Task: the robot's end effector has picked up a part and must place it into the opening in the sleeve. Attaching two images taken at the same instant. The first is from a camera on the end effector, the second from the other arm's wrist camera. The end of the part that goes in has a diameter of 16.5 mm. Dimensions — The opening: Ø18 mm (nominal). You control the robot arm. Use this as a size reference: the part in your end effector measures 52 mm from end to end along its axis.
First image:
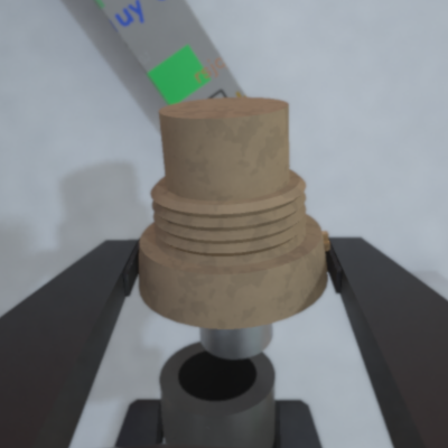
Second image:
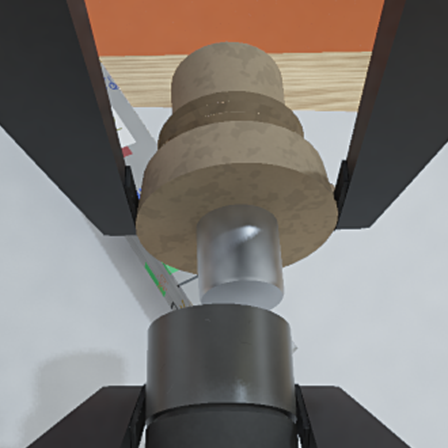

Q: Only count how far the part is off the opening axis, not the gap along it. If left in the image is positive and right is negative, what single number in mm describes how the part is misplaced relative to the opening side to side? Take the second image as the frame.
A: -4 mm
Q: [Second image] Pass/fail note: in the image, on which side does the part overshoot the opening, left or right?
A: Right
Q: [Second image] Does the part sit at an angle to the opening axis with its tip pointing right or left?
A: Right
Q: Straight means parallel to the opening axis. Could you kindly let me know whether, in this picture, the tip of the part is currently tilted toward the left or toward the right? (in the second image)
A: The tip is tilted toward the right.
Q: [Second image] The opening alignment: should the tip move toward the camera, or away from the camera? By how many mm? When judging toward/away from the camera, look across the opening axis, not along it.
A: 2 mm toward
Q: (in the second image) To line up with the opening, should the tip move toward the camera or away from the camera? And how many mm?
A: 2 mm toward
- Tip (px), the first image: (236, 337)
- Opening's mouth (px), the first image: (217, 373)
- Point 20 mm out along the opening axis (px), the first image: (214, 296)
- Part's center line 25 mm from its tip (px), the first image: (231, 235)
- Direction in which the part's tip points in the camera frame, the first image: [0.05, 0.94, 0.34]
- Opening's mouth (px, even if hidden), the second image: (219, 334)
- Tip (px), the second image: (242, 299)
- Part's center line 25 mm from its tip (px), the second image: (234, 190)
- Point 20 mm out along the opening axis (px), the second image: (217, 240)
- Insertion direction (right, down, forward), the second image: [0.03, 0.94, -0.34]
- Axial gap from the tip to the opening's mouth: 8 mm
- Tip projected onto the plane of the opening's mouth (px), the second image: (243, 338)
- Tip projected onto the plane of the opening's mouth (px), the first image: (237, 366)
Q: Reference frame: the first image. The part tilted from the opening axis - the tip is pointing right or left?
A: Right
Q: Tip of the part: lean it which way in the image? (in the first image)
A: Left
